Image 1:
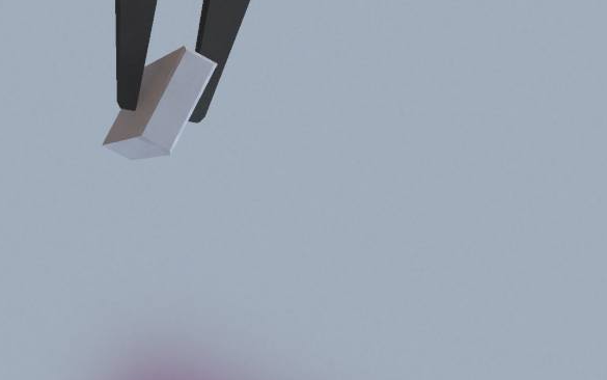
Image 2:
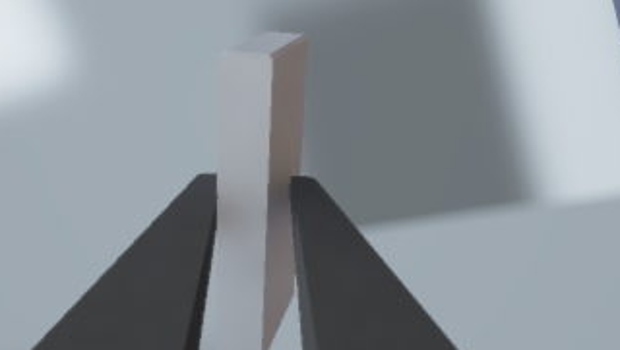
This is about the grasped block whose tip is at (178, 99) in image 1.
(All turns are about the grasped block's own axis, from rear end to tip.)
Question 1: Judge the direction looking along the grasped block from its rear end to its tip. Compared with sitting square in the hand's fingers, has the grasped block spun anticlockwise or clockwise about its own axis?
Anticlockwise
